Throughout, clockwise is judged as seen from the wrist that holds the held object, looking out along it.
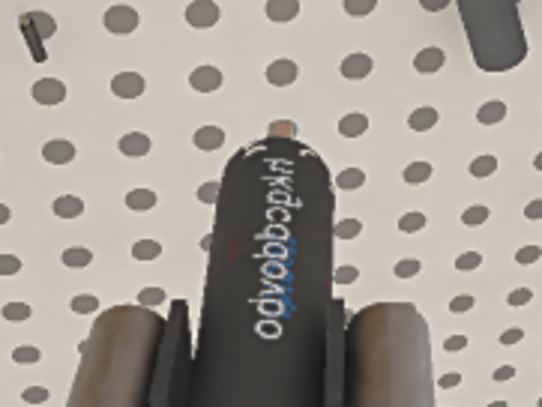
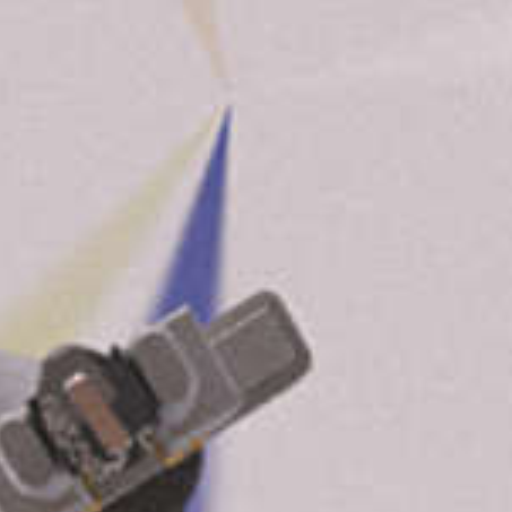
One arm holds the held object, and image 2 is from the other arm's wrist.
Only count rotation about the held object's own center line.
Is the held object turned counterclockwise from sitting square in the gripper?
no

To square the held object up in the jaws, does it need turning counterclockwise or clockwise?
counterclockwise

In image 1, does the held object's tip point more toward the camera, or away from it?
away
